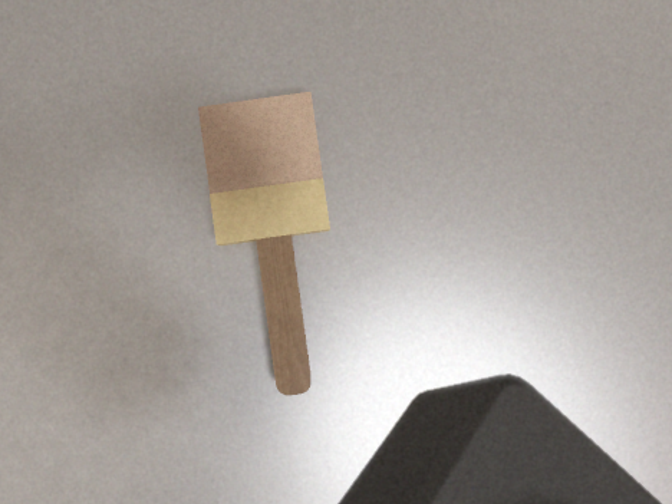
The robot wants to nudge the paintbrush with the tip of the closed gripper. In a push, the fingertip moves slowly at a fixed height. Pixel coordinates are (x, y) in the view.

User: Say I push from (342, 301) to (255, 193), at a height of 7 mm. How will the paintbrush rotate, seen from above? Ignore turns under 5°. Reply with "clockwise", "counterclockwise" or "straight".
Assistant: straight
